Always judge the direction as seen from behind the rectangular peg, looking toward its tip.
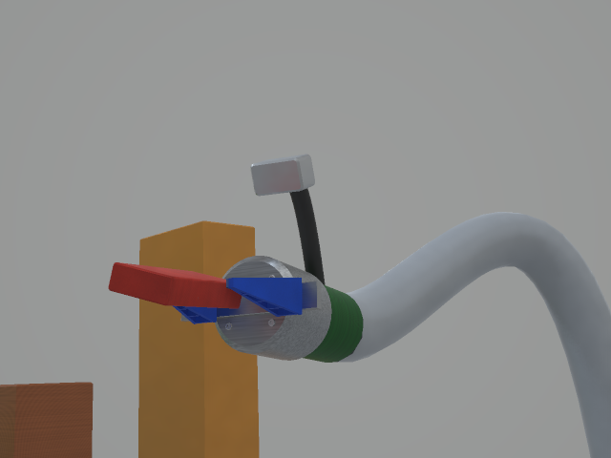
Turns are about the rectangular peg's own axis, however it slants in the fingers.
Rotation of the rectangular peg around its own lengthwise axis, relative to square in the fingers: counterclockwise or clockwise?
counterclockwise
